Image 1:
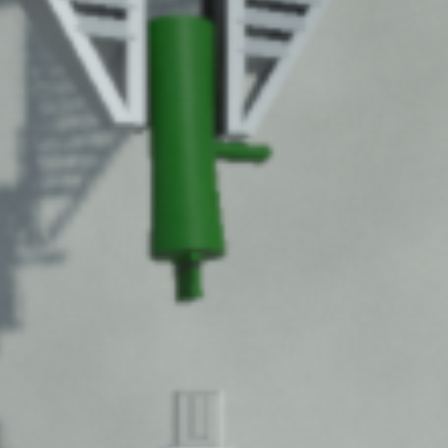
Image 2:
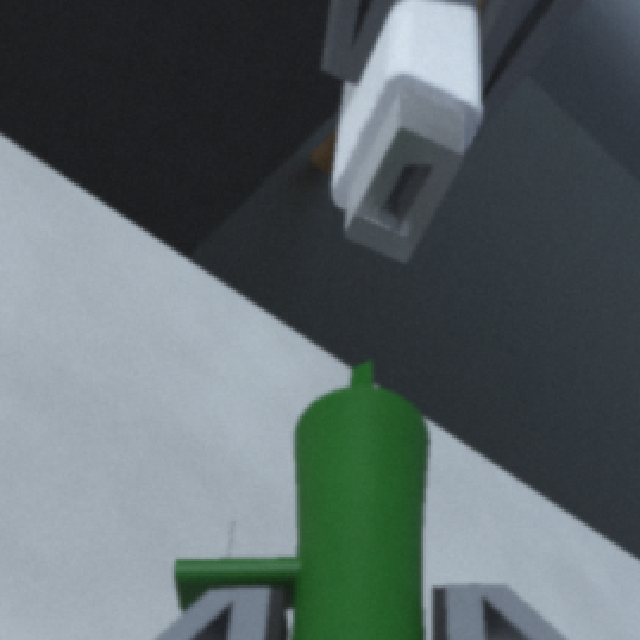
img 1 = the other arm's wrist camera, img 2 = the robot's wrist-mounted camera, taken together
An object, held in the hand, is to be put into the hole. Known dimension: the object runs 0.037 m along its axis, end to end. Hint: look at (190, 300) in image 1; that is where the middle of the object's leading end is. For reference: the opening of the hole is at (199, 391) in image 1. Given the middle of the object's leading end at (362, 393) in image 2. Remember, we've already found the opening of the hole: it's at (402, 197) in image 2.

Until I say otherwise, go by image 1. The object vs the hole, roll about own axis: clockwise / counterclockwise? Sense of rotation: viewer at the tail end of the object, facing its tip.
Counterclockwise
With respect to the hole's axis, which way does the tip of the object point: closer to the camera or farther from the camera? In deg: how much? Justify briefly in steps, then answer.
Tip at (190, 300)
30 mm back along its center line: (178, 83)
If it were straight, that would be at (190, 80)
The difference has a component of 2.7 px farther from the camera
At about 2.17 px/mm, that's 2.7 / 2.17 = 1.2 mm
Its tail end leans asin(1.2 / 30) = 2° that way, so its tip points closer to the camera
Final answer: Closer, 2 deg
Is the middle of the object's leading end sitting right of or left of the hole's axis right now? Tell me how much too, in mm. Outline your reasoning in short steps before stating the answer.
Tip at (190, 300), hole at (199, 391)
Gap along the axis ≈ 12.7 mm
Pushed straight in, it lands at (190, 392)
Its miss has a component of 9.0 px left
Scale that way ≈ 7.61 px/mm
Offset = 9.0 / 7.61 = 1.2 mm
Final answer: Left, 1.2 mm
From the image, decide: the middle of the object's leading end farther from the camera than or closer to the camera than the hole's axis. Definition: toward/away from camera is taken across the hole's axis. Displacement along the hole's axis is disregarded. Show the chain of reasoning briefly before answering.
Image 1: tip at (190, 300), hole at (199, 391)
Image 2: tip at (362, 393), hole at (402, 197)
Let g be the gap along the axis, d the offset away from image 1's camera, and s the offset to the right in image 1
s ≈ -1.2 mm
In image 1 it looks 12.5 mm out along the axis: 1.0 g - 0.02 d = 12.5
In image 2 it looks 15.4 mm out along the axis: 0.47 g + 0.83 d - 0.29 s = 15.4
Solving: g = 12.7 mm, d = 10.9 mm
Final answer: Farther
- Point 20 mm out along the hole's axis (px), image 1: (199, 233)
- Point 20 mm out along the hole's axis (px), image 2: (395, 333)
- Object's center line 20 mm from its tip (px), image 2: (359, 572)
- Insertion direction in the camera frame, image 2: [0.02, -0.67, 0.74]
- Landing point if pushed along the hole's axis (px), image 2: (369, 307)
